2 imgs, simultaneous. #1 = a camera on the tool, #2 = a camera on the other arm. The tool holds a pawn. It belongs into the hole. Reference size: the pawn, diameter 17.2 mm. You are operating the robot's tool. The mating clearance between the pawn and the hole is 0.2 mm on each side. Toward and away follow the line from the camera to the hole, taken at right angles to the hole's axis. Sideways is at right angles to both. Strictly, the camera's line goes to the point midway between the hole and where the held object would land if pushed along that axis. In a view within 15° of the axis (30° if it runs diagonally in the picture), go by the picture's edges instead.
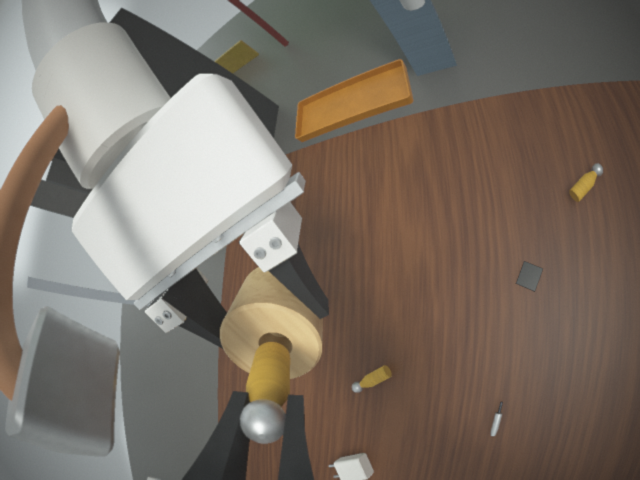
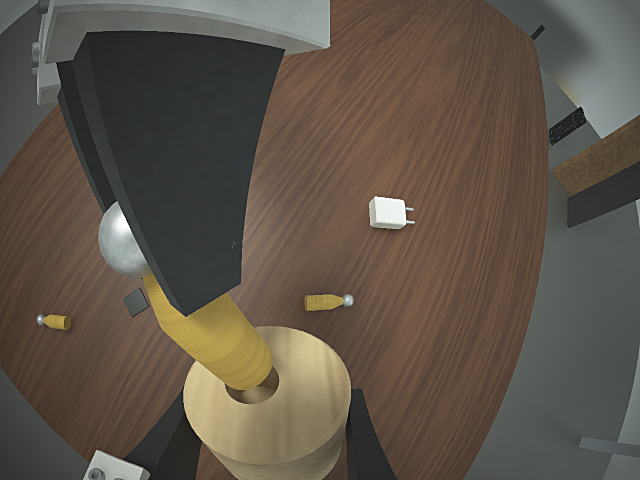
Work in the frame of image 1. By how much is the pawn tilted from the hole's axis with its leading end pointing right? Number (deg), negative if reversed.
-2

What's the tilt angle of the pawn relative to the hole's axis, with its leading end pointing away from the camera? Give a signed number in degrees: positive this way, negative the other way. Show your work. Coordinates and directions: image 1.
If it were straight, the pawn would be seen about 46° from end-on
It's seen about 27° from end-on
Its rear end leans 46 - 27 = 19° closer to the camera, so its leading end points farther from the camera
So: 19
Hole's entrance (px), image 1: (275, 345)
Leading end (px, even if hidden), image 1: (272, 357)
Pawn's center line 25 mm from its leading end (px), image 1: (268, 384)
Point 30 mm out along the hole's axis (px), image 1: (264, 390)
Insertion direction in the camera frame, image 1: [0.03, -0.36, 0.93]
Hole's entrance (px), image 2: (251, 380)
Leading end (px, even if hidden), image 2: (246, 364)
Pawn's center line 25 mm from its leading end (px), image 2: (199, 315)
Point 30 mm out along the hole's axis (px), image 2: (232, 312)
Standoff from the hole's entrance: 9.0 mm
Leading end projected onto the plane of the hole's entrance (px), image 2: (251, 380)
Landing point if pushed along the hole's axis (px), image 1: (275, 345)
